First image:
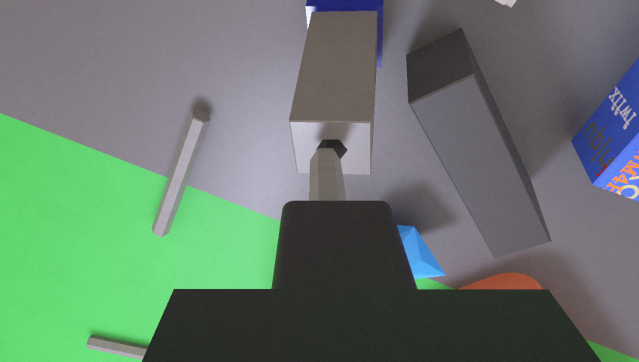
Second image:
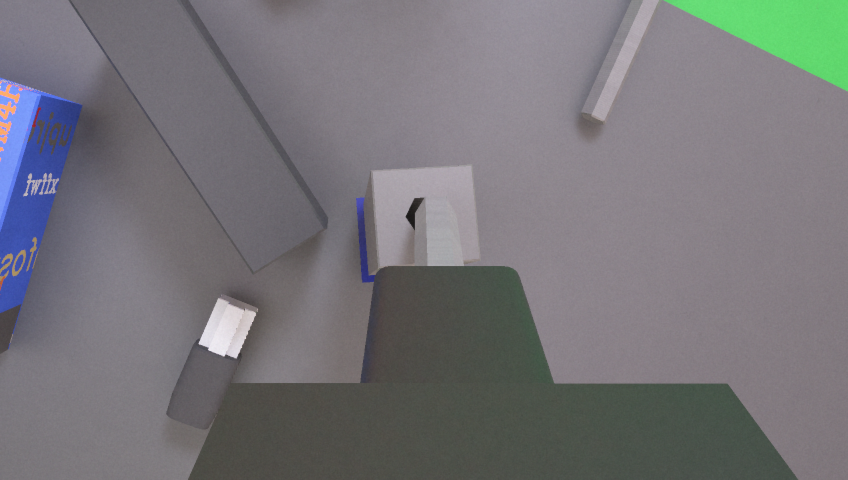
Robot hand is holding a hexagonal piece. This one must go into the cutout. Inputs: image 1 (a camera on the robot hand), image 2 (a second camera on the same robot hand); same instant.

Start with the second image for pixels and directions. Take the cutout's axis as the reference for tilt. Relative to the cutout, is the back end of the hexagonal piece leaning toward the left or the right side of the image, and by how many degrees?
Toward the left side, 6 degrees
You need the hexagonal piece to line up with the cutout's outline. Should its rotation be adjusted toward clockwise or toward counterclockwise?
It should be adjusted toward counterclockwise.
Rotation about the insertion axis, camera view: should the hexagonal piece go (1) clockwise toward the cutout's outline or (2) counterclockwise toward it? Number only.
2
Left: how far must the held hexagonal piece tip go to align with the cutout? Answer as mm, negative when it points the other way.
1.5
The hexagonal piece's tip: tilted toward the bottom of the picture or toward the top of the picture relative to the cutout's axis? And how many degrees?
up, 27 deg
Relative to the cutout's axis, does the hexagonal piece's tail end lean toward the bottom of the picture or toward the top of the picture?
down
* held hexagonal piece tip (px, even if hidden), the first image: (325, 160)
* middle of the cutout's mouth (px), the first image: (331, 149)
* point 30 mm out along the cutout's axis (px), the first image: (321, 232)
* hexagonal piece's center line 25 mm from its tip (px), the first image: (327, 194)
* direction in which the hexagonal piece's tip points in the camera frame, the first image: [-0.01, -0.37, 0.93]
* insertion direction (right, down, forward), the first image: [0.10, -0.75, 0.66]
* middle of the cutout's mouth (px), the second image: (426, 215)
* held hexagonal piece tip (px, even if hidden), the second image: (435, 212)
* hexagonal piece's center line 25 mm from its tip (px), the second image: (438, 258)
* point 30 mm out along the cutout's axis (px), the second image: (446, 196)
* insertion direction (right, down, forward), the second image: [-0.12, 0.08, 0.99]
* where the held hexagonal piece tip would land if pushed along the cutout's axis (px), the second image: (432, 214)
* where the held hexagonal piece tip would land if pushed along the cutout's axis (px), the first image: (326, 149)
